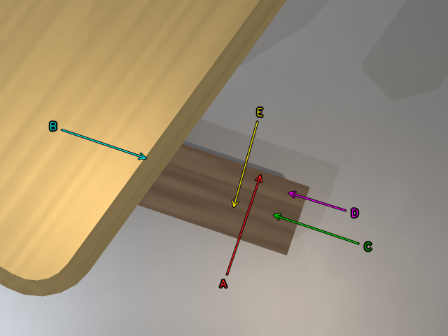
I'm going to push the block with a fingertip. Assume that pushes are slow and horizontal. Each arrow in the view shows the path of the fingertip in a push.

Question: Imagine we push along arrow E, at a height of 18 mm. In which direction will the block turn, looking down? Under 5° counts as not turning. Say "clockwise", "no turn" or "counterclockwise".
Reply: clockwise

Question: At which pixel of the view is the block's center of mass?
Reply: [206, 192]

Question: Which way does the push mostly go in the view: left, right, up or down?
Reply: down

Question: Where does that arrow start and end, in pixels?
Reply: From [257, 121] to [233, 206]
